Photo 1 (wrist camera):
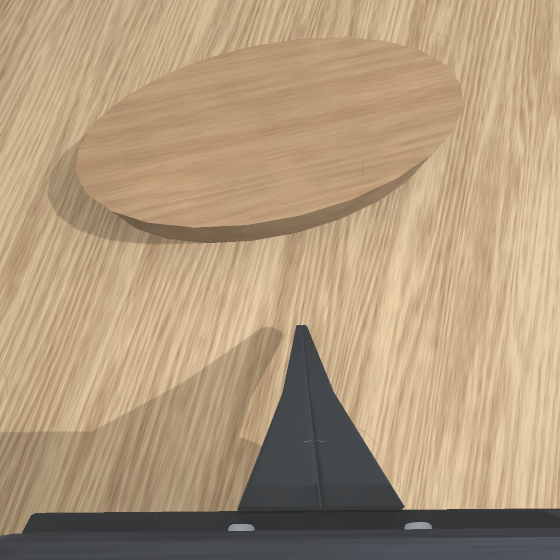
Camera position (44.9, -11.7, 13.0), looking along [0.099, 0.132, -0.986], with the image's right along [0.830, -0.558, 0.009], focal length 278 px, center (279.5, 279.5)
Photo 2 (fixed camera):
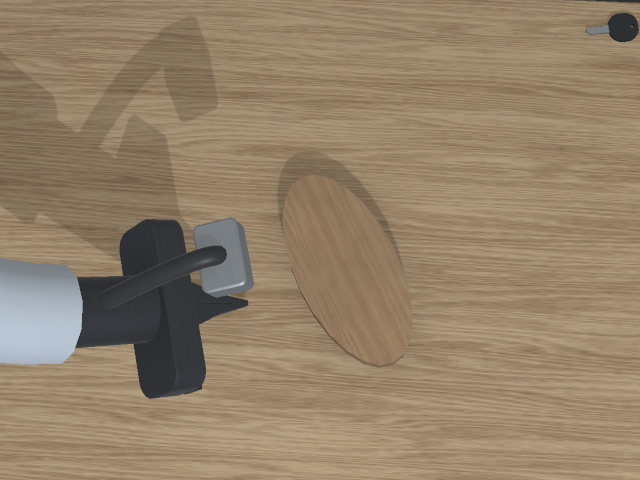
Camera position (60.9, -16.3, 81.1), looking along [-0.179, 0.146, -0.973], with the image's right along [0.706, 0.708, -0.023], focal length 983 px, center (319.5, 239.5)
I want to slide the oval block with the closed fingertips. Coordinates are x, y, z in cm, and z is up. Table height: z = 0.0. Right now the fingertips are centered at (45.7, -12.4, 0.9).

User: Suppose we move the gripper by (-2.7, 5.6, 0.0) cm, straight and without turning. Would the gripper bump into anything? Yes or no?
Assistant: No

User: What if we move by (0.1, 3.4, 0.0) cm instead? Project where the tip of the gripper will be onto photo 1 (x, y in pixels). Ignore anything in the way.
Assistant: (259, 263)

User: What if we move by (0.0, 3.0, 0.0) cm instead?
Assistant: (262, 271)

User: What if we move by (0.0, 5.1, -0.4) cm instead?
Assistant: (237, 235)

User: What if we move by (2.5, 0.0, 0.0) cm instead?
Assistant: (348, 296)

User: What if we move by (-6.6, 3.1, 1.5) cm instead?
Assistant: (106, 359)
